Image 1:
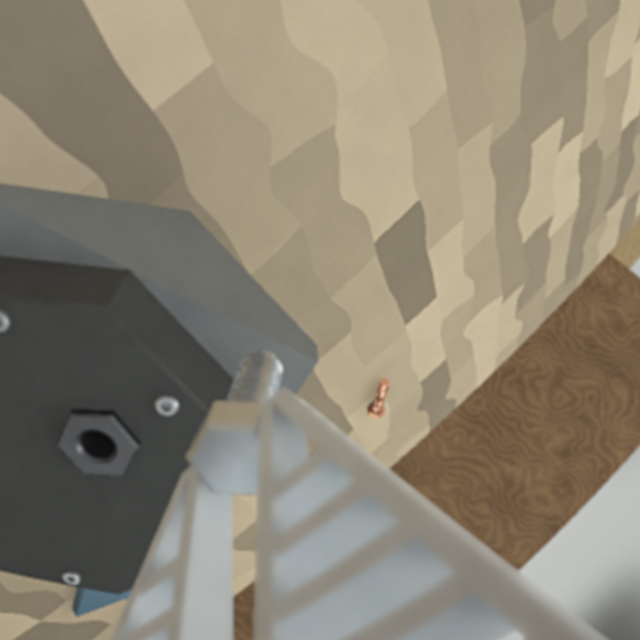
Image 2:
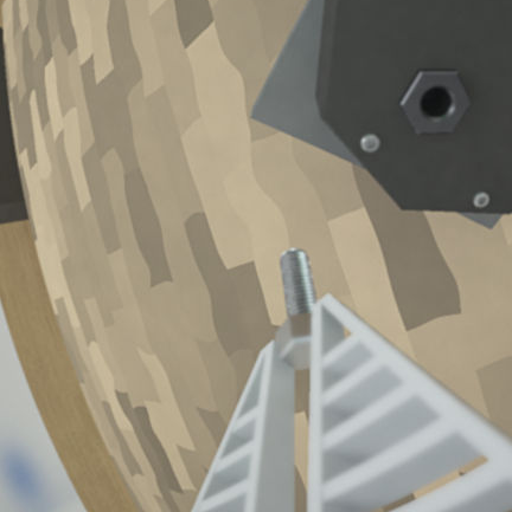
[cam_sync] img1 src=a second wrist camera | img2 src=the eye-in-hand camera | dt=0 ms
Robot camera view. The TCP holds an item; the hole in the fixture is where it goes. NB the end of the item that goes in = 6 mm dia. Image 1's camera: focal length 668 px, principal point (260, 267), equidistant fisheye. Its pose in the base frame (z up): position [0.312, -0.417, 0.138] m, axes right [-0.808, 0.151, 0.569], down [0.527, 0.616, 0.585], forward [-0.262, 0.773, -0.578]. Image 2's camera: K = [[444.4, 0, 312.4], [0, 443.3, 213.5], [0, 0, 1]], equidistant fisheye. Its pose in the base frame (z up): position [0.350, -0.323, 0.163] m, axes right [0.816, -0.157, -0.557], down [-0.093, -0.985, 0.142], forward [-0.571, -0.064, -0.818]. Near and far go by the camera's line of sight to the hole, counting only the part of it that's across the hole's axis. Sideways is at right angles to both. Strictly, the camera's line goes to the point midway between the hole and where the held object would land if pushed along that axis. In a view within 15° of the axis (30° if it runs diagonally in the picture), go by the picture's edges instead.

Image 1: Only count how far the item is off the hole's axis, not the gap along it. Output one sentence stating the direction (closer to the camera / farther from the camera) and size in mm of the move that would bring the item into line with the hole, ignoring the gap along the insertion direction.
Move it 35.8 mm farther from the camera.
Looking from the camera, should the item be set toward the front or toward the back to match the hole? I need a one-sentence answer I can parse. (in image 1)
It should be set toward the back.
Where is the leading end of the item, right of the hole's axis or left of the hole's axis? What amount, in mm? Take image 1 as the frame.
21.4 mm right
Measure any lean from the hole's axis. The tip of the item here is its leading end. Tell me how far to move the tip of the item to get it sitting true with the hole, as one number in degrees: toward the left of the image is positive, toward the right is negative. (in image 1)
5.6°
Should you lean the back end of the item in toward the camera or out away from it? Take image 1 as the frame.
away
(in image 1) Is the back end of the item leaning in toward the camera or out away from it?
toward
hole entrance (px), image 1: (96, 446)
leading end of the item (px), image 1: (261, 369)
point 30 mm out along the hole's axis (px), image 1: (47, 563)
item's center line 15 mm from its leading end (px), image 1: (245, 422)
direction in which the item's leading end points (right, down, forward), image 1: [0.13, -0.29, 0.95]
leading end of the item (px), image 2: (293, 258)
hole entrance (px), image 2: (437, 103)
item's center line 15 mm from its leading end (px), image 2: (303, 315)
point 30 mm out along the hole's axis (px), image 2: (498, 167)
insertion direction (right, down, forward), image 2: [-0.07, -0.54, 0.84]
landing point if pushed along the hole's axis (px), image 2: (291, 218)
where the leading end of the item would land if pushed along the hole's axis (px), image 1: (266, 321)
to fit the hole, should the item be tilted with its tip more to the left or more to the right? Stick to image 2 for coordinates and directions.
right
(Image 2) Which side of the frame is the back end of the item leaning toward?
Right
